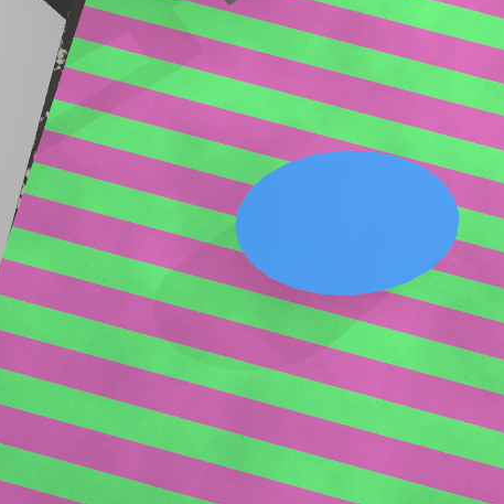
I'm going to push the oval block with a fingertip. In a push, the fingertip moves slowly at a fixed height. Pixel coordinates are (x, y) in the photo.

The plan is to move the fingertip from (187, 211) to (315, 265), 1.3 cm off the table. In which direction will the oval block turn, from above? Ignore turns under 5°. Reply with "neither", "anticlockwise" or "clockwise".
anticlockwise
